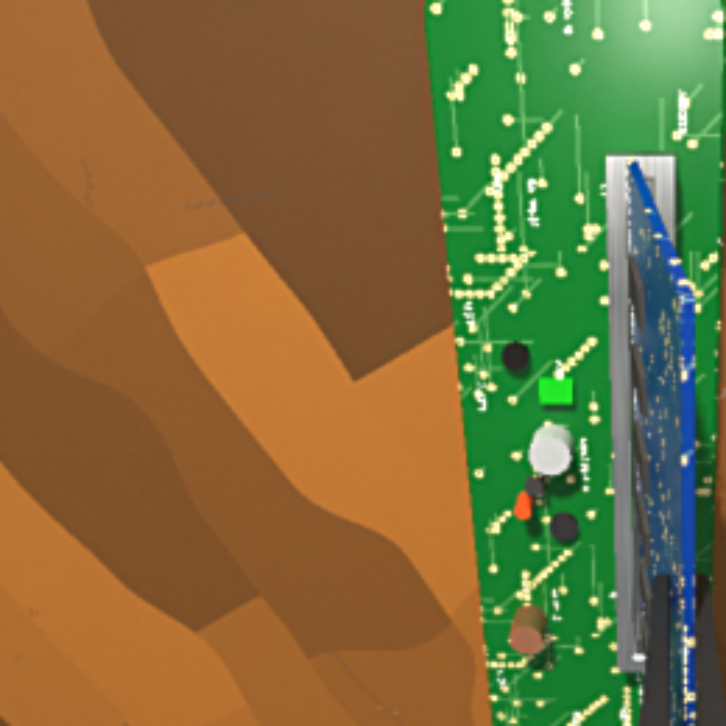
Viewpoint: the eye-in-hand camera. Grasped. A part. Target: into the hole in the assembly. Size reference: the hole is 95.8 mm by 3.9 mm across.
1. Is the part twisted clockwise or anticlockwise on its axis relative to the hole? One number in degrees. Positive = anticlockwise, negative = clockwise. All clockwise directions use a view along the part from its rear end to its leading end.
1
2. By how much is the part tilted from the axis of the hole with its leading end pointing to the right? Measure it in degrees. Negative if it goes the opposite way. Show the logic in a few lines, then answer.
Leading end at [639, 425]
50 mm back along its center line: [678, 599]
If it were straight, that would be at [628, 572]
The difference has a component of 52.0 px to the right
At about 7.4 px/mm, that's 52.0 / 7.4 = 7.0 mm
Its rear end leans asin(7.0 / 50) = 8° that way, so its leading end points to the left
Answer: -8
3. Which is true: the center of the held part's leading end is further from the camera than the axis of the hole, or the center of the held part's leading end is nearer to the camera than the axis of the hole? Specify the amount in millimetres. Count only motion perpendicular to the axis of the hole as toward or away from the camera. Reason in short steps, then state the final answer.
Leading end at [639, 425], hole at [642, 446]
Gap along the axis ≈ 4.7 mm
Pushed straight in, it lands at [640, 415]
Its miss has a component of 30.6 px nearer to the camera
Scale that way ≈ 4.98 px/mm
Offset = 30.6 / 4.98 = 6.1 mm
Answer: 6.1 mm nearer
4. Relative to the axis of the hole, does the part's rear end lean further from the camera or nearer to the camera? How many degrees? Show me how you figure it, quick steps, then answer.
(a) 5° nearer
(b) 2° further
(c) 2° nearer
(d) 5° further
Leading end at [639, 425]
50 mm back along its center line: [678, 599]
If it were straight, that would be at [628, 572]
The difference has a component of 26.1 px further from the camera
At about 6.29 px/mm, that's 26.1 / 6.29 = 4.1 mm
Its rear end leans asin(4.1 / 50) = 5° that way, so its leading end points nearer to the camera
Answer: d
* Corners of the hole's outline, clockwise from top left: [628, 181], [652, 181], [654, 656], [635, 656]
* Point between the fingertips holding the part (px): [680, 586]
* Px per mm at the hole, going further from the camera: 4.9
